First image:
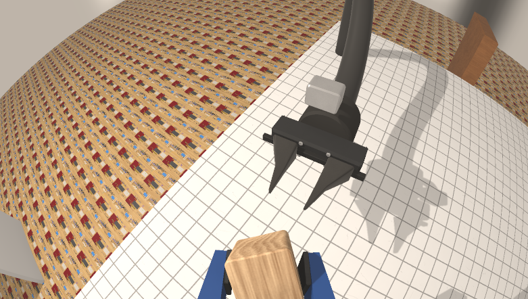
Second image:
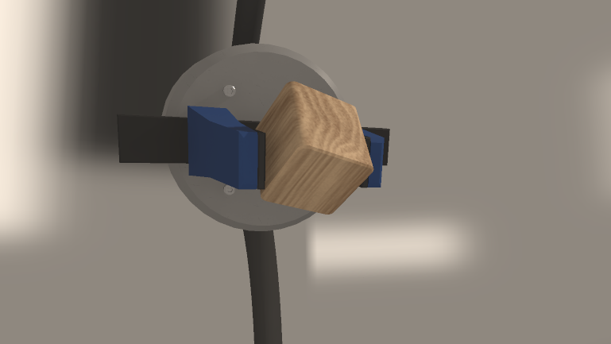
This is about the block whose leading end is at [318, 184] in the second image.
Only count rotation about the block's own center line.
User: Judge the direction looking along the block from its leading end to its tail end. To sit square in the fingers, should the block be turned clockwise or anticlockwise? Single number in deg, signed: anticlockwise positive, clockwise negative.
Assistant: 17
